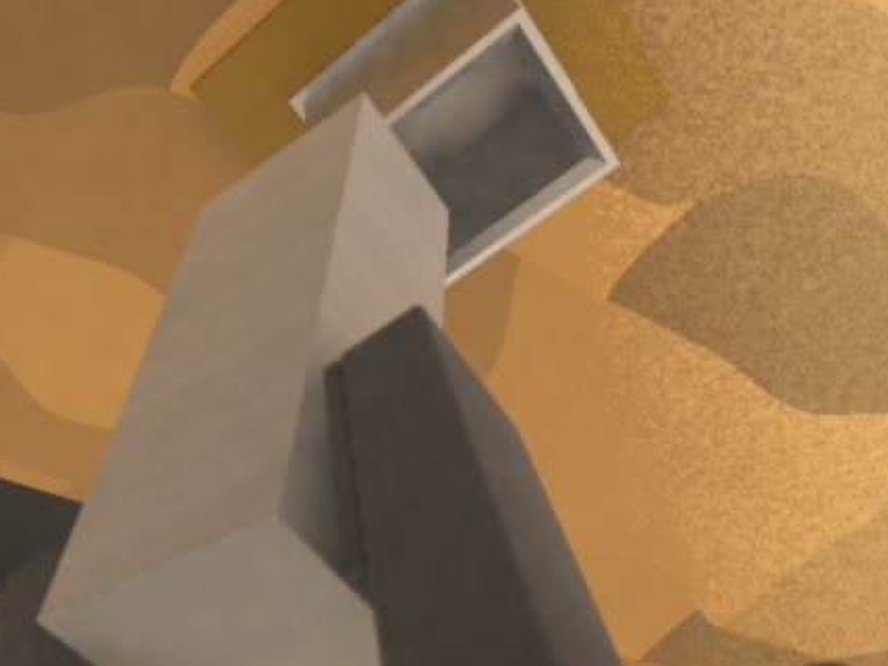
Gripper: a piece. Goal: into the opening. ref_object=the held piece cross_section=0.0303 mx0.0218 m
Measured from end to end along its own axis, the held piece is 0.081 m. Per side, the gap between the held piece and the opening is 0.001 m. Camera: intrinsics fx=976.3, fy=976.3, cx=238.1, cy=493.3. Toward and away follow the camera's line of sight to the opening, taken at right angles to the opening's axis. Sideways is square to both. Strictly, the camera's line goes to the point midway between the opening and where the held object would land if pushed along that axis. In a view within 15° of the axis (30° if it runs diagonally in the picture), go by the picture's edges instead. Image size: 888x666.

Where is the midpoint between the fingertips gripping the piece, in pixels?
(246, 509)

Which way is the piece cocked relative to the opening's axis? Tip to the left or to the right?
right

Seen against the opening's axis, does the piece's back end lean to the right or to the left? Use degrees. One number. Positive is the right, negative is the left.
-11.0

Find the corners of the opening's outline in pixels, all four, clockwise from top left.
(341, 179), (513, 42), (590, 162), (423, 281)

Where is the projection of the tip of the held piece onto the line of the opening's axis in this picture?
(481, 207)

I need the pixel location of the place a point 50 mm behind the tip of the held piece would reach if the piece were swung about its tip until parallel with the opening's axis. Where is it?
(345, 386)

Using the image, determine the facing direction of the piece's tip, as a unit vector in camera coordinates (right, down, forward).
[0.17, -0.71, 0.69]

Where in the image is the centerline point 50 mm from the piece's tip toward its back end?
(273, 424)

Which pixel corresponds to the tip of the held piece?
(322, 207)

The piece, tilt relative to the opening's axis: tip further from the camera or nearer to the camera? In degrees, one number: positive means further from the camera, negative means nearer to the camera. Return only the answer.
-3.1

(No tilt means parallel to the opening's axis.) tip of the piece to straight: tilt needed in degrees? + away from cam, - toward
+3.1°

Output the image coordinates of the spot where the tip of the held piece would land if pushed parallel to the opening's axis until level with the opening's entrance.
(318, 171)

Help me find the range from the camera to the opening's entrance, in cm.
17.2 cm

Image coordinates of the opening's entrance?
(464, 170)

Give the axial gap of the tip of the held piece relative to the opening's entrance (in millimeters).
15 mm

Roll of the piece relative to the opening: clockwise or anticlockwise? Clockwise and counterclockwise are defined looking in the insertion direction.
clockwise

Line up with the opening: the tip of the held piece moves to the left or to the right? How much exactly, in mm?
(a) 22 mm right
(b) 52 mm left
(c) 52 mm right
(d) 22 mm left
a

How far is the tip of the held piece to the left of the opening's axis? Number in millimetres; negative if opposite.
22
